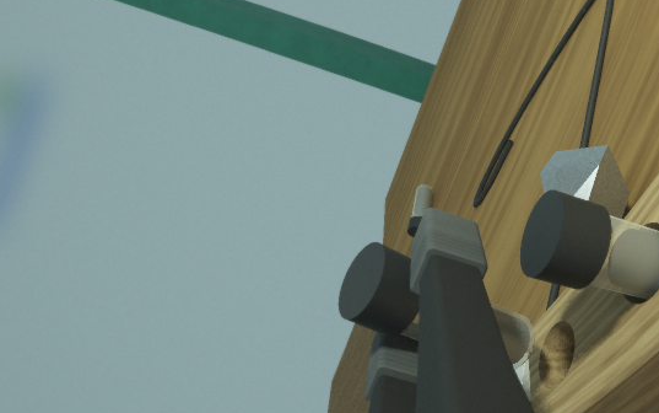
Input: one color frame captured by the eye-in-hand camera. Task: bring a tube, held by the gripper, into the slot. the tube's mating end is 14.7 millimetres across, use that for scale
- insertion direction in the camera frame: [0.94, 0.32, 0.14]
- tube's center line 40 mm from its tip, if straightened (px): x=359, y=305
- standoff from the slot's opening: 11 mm
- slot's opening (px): x=556, y=354
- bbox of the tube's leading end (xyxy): [497, 319, 535, 369]
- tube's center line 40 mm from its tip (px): x=381, y=289
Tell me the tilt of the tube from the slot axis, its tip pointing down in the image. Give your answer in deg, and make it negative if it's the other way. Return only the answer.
6.4
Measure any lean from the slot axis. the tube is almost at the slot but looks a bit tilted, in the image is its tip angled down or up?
its tip is angled down.
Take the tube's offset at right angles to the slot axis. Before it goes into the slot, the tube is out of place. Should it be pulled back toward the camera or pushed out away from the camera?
Pulled back
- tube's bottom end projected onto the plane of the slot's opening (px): x=554, y=352
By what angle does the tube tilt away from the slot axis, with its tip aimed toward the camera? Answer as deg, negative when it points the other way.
-17.4
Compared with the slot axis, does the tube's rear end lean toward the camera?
yes
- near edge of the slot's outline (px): x=573, y=357
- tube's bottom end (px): x=515, y=344
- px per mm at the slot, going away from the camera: 1.8
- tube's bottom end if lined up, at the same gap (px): x=516, y=346
